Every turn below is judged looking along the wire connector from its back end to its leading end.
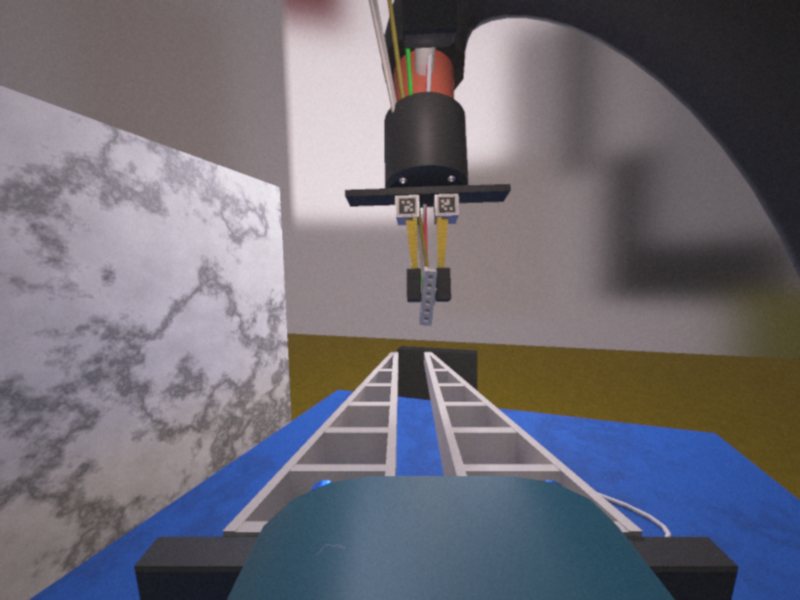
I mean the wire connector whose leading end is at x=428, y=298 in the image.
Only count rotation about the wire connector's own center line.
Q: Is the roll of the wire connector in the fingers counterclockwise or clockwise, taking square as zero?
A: Counterclockwise
